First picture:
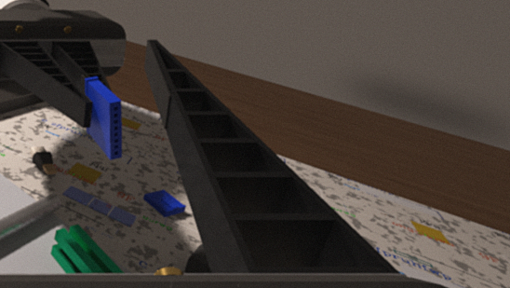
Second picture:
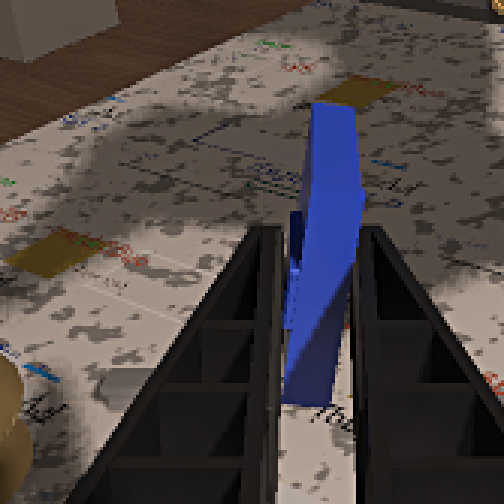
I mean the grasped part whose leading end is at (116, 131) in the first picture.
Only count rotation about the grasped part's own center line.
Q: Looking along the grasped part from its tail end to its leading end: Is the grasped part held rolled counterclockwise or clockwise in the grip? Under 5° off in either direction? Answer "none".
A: Clockwise

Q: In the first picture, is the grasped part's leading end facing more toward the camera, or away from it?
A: Toward

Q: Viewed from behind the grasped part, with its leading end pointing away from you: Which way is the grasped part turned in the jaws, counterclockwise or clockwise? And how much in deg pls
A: 8° clockwise

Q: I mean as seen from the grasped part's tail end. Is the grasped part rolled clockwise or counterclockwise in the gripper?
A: Clockwise

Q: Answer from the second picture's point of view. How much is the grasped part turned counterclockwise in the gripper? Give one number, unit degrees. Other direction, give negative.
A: -8
